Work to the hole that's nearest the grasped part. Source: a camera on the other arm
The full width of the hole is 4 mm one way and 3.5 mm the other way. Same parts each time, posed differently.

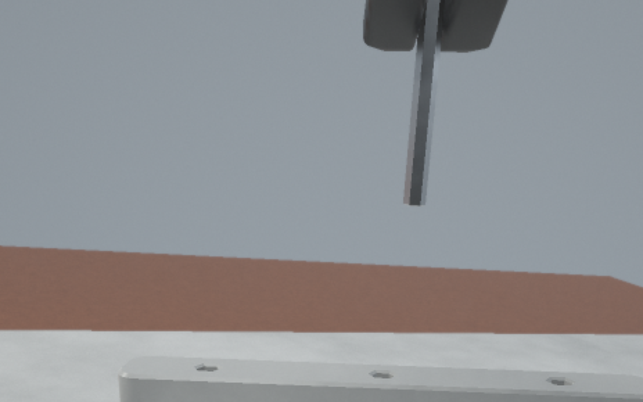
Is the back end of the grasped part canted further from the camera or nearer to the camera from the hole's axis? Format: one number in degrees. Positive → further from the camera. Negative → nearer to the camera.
-2

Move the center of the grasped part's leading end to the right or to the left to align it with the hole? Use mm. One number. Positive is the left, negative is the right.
3.7
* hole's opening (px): (382, 374)
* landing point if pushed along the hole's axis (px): (405, 375)

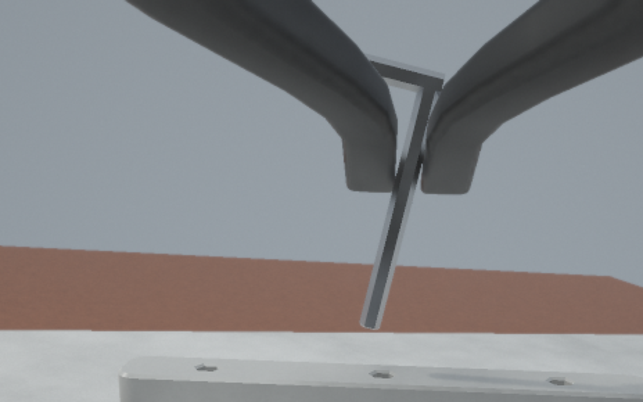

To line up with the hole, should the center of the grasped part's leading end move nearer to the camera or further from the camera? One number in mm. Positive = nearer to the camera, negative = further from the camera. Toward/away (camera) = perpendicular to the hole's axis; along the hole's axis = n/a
2.0

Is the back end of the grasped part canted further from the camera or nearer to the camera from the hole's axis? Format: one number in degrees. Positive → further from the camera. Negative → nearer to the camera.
1

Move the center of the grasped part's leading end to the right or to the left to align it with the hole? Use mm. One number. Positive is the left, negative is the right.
-2.5
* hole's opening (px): (382, 374)
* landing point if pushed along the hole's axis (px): (367, 370)

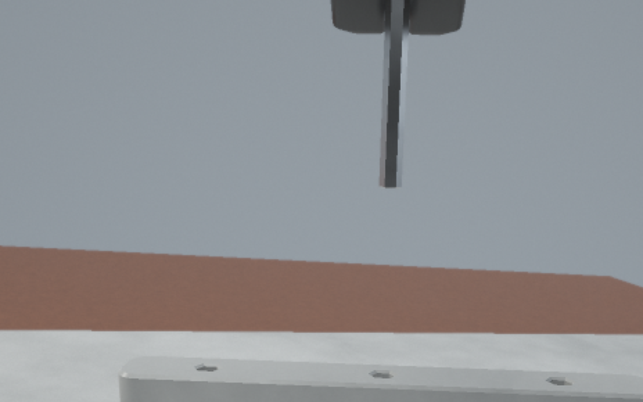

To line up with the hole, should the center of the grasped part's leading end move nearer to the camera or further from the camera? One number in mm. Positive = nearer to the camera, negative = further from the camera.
0.0

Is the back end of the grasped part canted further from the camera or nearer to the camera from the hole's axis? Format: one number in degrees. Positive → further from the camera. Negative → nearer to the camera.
0

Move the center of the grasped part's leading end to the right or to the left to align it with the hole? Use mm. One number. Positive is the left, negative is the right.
0.0
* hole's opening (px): (382, 374)
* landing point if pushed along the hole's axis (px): (382, 374)

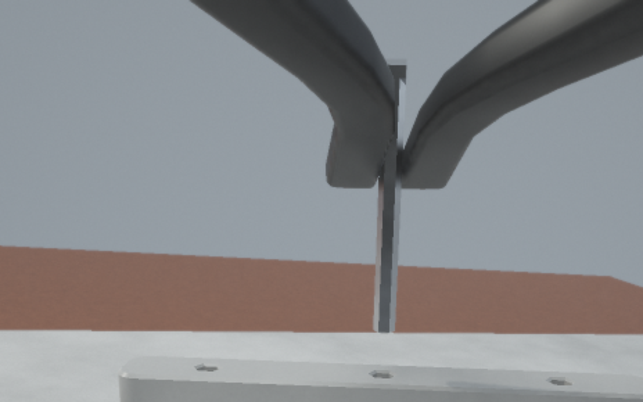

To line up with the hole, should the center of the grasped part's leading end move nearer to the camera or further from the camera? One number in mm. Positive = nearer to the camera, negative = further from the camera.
-2.0

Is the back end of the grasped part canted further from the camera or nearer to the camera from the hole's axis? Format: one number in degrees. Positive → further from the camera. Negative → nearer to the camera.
0

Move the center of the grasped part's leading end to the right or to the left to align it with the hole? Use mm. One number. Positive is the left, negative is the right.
-0.1
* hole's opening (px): (382, 374)
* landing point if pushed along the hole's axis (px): (382, 377)

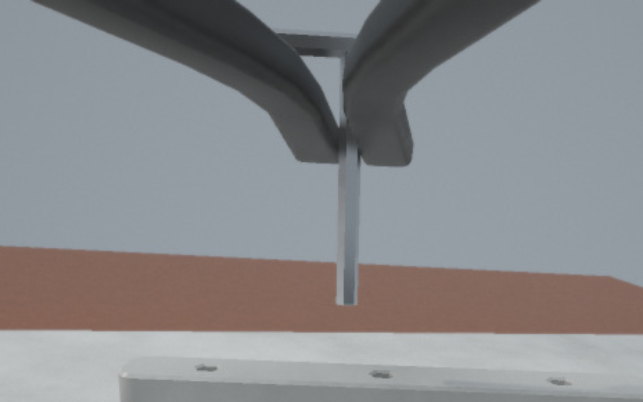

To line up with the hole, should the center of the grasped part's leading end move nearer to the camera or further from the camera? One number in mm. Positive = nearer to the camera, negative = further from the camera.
-0.6

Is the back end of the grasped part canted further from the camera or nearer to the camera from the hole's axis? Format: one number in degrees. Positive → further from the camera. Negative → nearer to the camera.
6

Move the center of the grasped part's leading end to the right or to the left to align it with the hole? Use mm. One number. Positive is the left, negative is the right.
-6.1
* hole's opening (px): (382, 374)
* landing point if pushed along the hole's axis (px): (345, 374)

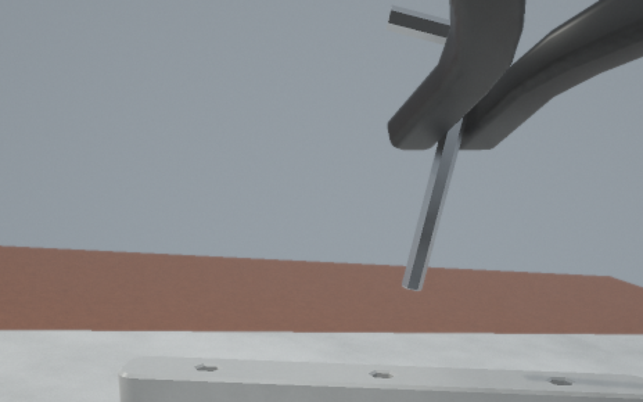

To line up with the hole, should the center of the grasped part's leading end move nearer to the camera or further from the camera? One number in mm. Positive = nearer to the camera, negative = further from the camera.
4.5

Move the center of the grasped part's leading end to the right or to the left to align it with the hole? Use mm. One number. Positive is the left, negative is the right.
4.0
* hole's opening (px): (382, 374)
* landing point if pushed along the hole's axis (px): (407, 367)

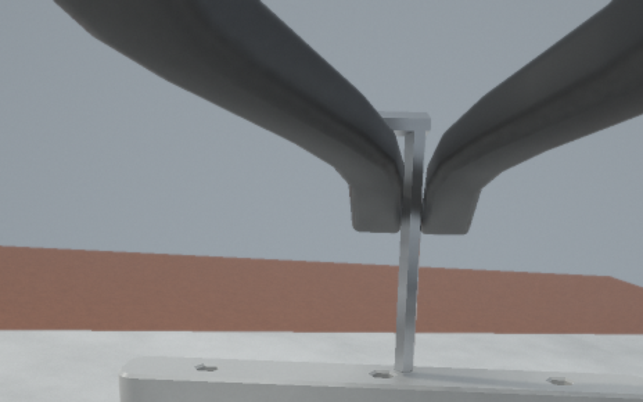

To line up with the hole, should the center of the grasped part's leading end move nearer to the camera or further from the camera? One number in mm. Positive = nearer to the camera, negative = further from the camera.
0.3

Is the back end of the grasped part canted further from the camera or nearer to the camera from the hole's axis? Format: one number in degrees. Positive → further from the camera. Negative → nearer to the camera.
0

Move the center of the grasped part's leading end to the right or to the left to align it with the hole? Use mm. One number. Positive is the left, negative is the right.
3.4
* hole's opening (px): (382, 374)
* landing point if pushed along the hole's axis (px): (403, 374)

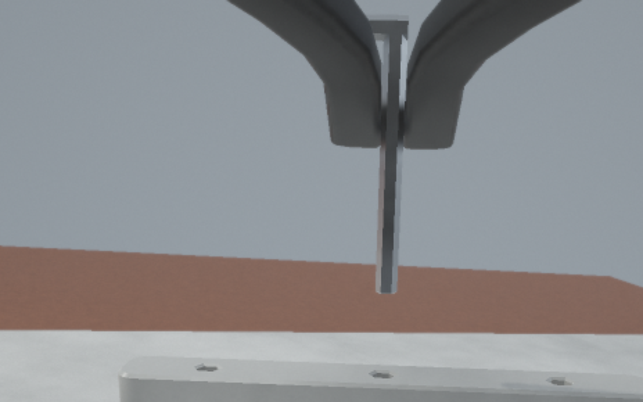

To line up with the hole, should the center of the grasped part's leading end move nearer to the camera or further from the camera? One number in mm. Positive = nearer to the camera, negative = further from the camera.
-0.1

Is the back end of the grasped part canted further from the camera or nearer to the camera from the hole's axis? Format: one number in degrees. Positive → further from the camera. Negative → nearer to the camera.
0

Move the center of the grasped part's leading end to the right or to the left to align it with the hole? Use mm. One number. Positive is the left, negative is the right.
0.0
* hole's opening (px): (382, 374)
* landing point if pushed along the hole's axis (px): (382, 374)
